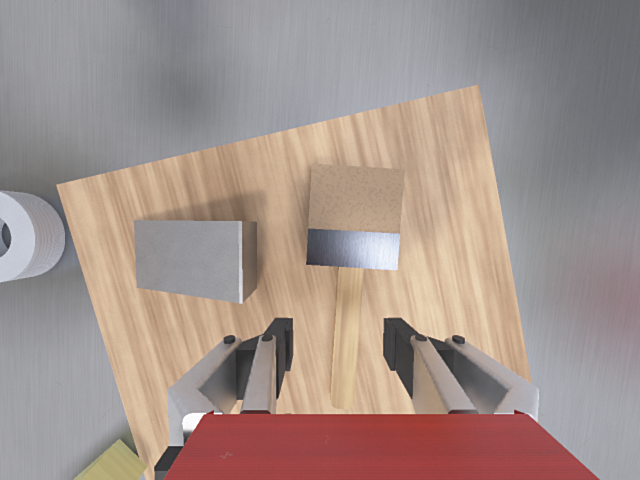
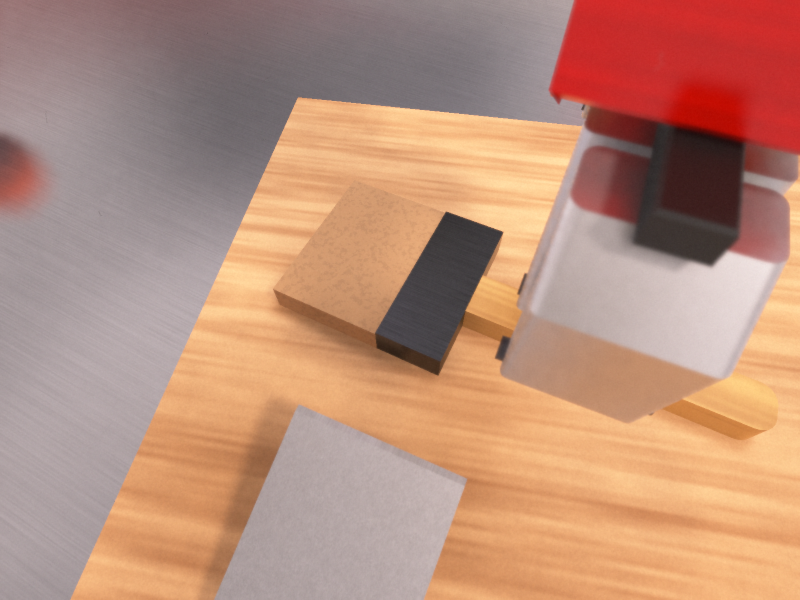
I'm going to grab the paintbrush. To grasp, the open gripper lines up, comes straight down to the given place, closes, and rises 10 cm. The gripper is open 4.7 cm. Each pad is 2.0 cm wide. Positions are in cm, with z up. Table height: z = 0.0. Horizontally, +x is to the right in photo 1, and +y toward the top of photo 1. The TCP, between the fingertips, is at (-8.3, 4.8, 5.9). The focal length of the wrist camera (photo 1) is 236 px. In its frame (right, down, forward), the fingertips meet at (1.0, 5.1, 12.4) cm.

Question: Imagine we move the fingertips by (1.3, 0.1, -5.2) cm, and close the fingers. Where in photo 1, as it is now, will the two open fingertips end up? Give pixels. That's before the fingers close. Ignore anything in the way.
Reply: (318, 301) and (382, 301)

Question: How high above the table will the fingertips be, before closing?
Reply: 0.7 cm

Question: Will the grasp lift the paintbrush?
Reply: Yes.
